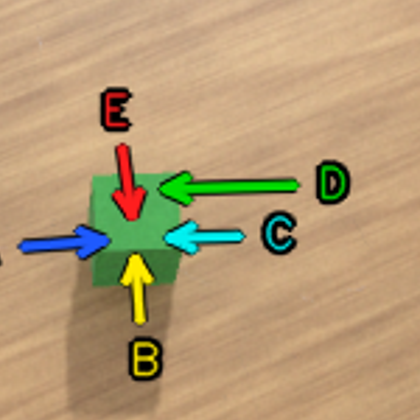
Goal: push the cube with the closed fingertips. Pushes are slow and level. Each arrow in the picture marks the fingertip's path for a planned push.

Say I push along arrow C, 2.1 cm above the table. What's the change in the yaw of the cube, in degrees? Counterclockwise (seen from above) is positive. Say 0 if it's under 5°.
-29
